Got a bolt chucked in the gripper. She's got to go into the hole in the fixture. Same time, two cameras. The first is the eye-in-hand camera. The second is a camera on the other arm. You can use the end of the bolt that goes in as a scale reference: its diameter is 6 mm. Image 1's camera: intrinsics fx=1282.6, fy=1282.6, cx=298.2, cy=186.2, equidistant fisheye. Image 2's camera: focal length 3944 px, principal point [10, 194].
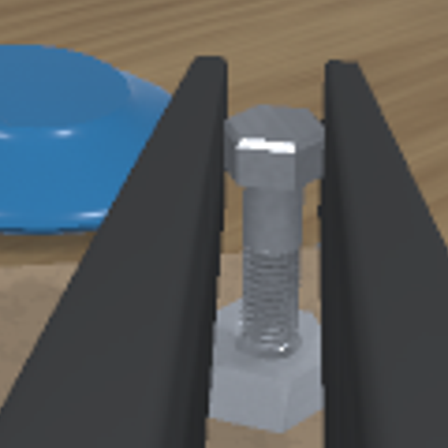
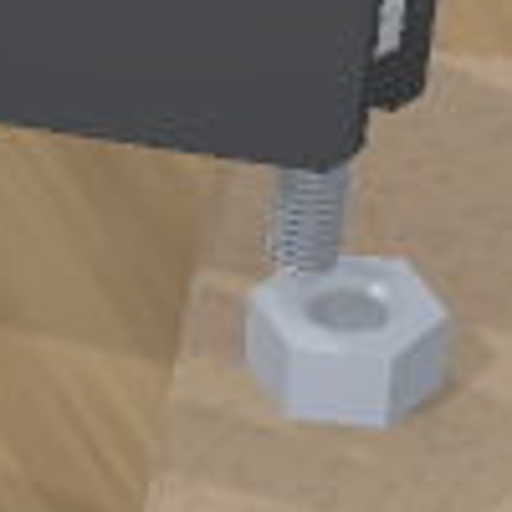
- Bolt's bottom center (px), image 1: [269, 336]
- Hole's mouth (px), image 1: [265, 338]
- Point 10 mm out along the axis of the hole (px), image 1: [277, 258]
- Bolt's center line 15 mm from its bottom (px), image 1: [273, 207]
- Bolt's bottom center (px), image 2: [302, 257]
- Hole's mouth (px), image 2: [348, 303]
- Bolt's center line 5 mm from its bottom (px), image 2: [309, 202]
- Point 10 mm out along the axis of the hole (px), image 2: [356, 197]
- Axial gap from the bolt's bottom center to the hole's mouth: 3 mm
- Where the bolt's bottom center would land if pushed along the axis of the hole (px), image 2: [300, 288]
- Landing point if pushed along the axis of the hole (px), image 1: [265, 360]
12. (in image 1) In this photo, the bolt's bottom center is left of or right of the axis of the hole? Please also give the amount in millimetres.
0 mm
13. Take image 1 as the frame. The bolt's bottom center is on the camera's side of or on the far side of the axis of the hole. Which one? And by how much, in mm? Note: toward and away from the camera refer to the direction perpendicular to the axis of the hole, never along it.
4 mm to the camera's side
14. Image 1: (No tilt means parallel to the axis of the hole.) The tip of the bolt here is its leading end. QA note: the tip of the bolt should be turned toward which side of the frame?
Left
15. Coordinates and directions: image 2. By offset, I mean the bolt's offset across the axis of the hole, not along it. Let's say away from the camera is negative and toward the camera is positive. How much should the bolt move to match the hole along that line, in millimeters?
+1 mm
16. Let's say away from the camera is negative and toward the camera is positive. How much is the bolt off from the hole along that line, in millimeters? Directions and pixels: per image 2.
-1 mm
